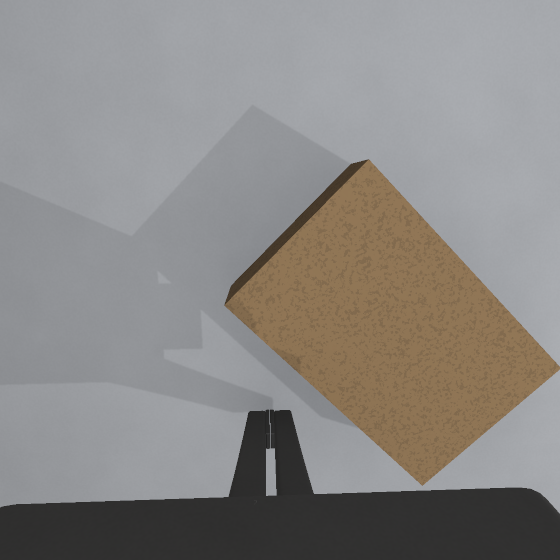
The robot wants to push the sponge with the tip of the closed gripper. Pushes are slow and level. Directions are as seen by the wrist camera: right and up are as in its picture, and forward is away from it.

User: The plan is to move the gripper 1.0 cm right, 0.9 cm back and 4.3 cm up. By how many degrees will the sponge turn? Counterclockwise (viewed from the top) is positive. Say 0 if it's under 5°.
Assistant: -21

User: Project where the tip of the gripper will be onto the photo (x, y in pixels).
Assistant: (297, 305)

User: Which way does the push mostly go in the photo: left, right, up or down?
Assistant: up

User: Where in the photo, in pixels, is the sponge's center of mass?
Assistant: (386, 324)

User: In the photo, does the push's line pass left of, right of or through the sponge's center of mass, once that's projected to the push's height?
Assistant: Left of it

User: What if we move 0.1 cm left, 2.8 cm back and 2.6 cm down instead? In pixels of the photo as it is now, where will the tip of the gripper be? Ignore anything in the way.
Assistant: (265, 527)
